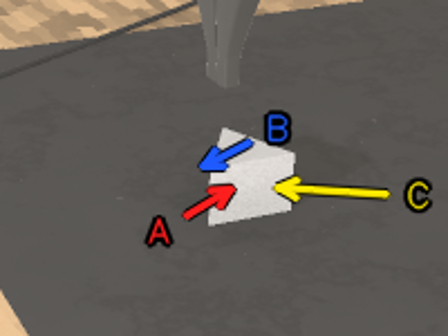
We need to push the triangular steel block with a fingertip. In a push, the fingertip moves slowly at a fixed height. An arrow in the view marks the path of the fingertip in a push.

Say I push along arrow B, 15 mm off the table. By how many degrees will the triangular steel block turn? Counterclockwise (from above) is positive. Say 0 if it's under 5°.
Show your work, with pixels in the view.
The push goes from (248, 142) to (203, 166).
In the view, it goes mostly left.
The center of mass is at (241, 178).
The push's line passes above the center of mass.
Pushing left, above the center of mass, turns it counterclockwise.
Answer: 44
